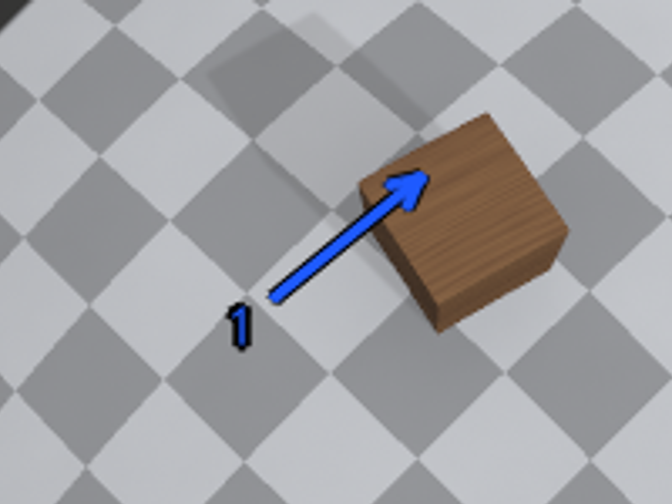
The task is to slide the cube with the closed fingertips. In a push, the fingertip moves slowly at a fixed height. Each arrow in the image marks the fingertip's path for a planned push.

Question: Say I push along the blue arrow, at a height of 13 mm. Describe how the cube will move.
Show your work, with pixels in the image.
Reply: The push goes from (275, 297) to (420, 178).
In the image, it goes mostly right.
The center of mass is at (461, 227). Projected to the push's height, it's at (460, 232).
The push's line passes above the center of mass.
Pushing right, above the center of mass, turns it clockwise.
Answer: It slides, and turns clockwise by about 50° (seen from above).
